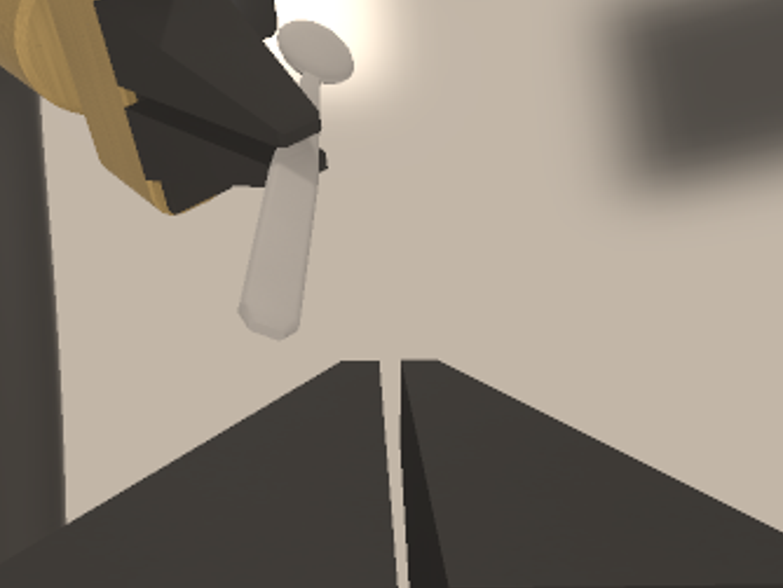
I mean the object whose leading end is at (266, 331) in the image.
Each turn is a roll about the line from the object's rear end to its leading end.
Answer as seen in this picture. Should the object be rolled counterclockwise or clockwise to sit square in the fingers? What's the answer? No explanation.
Counterclockwise
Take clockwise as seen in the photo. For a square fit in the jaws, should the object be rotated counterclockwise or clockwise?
Counterclockwise
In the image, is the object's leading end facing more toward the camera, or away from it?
Toward
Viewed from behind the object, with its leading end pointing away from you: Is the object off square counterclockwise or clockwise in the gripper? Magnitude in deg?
31 degrees counterclockwise
